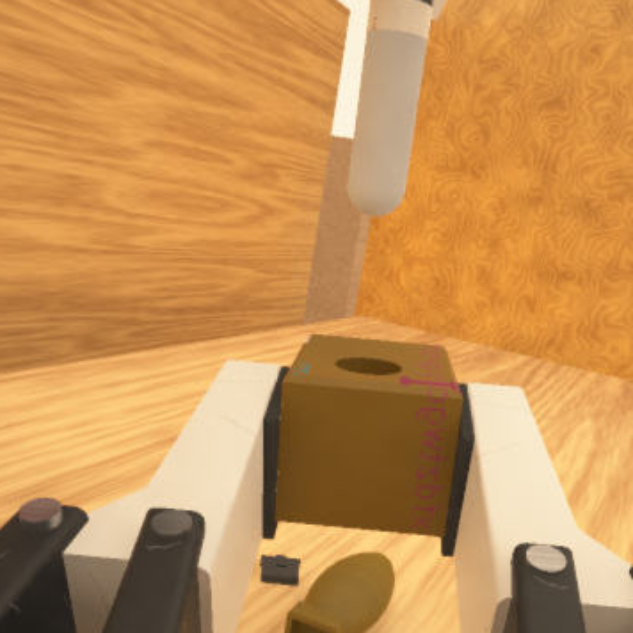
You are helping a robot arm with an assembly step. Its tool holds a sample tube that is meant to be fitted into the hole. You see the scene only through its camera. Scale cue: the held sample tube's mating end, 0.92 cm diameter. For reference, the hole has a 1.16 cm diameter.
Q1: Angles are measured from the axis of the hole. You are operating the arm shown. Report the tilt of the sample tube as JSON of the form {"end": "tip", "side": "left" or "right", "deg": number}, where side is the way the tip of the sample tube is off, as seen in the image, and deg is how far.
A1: {"end": "tip", "side": "left", "deg": 3}
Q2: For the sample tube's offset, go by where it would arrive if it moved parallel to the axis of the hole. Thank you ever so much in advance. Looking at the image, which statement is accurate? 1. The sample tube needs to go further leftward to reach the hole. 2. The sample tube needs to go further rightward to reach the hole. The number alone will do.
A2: 2
